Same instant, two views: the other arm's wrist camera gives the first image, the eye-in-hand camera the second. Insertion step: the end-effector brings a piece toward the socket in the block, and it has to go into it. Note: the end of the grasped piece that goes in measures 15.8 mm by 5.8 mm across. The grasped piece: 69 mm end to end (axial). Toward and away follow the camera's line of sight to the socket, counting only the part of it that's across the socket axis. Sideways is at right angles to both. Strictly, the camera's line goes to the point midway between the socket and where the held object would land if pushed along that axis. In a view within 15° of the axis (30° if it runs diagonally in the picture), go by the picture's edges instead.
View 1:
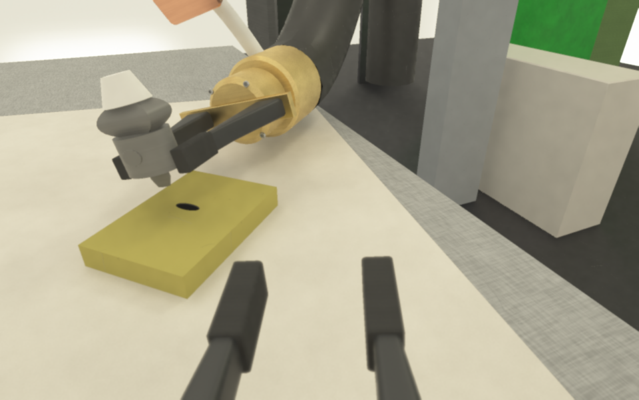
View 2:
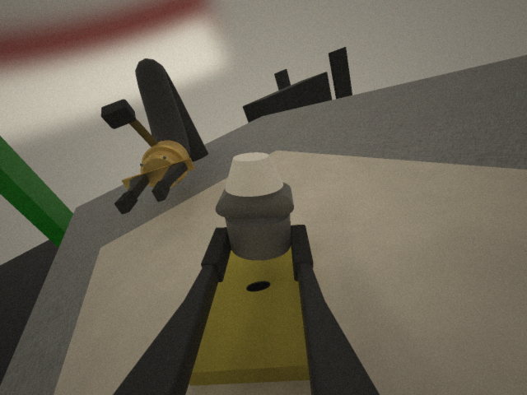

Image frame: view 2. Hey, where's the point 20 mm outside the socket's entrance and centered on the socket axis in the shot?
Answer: (247, 266)

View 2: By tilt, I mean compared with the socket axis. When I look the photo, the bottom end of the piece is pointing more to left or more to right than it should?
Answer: left

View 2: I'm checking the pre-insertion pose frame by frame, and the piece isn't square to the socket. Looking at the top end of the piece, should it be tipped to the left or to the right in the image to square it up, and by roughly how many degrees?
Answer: To the left, about 14°

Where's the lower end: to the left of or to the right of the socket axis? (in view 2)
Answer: right

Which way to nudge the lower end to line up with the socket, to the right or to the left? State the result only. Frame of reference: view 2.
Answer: left

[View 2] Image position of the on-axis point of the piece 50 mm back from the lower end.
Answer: (254, 191)

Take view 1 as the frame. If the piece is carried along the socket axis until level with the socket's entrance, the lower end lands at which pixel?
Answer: (169, 209)

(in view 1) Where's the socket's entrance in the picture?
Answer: (187, 206)

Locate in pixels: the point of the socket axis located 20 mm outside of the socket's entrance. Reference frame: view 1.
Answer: (182, 179)

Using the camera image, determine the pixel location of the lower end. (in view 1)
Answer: (164, 185)

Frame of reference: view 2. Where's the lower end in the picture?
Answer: (262, 257)

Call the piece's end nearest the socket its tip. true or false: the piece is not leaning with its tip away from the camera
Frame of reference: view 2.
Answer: false

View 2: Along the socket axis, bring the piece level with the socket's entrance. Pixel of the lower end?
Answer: (270, 275)

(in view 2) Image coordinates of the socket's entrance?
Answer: (258, 286)

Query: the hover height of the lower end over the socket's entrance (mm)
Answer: 17.4 mm

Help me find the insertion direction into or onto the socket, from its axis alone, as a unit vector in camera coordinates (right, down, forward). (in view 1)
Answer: [0.00, 0.87, 0.50]

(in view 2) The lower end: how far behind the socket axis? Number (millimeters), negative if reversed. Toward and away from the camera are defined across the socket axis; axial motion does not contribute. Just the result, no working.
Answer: +3.0

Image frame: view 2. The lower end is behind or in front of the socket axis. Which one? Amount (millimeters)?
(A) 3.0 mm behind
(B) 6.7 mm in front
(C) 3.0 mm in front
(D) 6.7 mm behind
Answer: A

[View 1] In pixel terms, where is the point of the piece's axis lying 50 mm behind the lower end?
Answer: (130, 108)

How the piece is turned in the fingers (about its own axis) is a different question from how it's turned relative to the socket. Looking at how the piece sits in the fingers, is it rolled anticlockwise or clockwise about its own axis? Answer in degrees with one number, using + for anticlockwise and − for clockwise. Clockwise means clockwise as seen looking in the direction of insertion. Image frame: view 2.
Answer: 0
